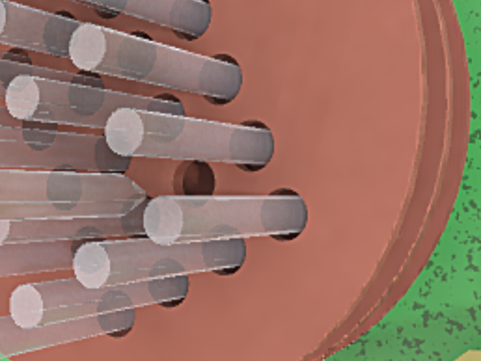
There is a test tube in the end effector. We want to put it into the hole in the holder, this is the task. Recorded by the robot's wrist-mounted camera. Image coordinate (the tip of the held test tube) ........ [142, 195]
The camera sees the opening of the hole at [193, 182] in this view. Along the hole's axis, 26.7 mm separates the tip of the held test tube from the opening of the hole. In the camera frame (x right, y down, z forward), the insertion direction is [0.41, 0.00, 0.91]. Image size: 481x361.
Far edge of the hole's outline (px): [172, 182]
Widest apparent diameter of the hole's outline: 50 px
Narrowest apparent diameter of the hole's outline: 42 px
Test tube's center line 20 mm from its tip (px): [80, 195]
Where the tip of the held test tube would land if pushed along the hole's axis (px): [208, 195]
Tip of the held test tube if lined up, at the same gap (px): [126, 181]
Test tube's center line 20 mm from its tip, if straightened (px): [80, 195]
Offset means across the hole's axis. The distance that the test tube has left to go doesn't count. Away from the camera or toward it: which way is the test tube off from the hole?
toward
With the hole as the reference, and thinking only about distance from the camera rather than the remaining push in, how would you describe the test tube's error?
Closer to the camera than the target
